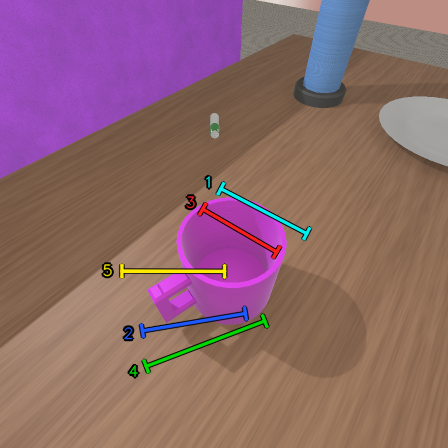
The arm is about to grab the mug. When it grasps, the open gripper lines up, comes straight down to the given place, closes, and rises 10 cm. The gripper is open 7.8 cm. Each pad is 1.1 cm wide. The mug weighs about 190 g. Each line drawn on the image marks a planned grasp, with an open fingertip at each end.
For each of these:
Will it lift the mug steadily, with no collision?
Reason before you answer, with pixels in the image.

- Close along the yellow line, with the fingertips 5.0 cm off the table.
Open fingertips: (121, 270) and (224, 271)
Way in: clear.
The fingers overlap it by 2.5 cm from their tips.
Width at the pads: 0.6 cm
Once gripped, the pads press on it head-on.
Weight: about 190 g
Center of mass: (224, 270), 3.1 cm horizontally from the middle of where it's gripped
The pads can hold that.
Answer: Yes
